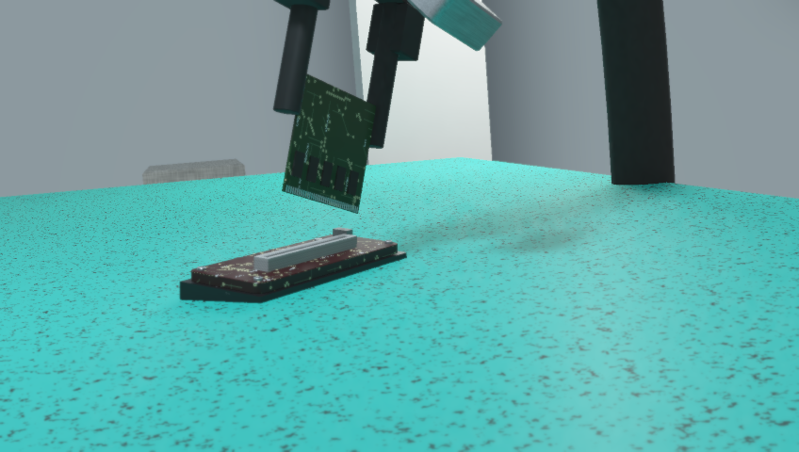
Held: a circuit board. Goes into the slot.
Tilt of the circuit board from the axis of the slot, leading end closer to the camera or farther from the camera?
closer
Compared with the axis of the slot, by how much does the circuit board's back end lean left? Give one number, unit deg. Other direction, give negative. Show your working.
Leading end at [321, 203]
50 mm back along its center line: [336, 120]
If it were straight, that would be at [323, 117]
The difference has a component of 13.0 px right
At about 1.72 px/mm, that's 13.0 / 1.72 = 7.6 mm
Its back end leans asin(7.6 / 50) = 9° that way, so its leading end points left
=> -9
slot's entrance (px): [308, 245]
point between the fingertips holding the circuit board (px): [331, 130]
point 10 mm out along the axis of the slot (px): [308, 227]
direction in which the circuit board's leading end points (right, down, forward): [-0.16, 0.98, -0.08]
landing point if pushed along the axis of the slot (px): [321, 234]
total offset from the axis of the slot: 35.3 mm
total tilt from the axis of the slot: 17 degrees
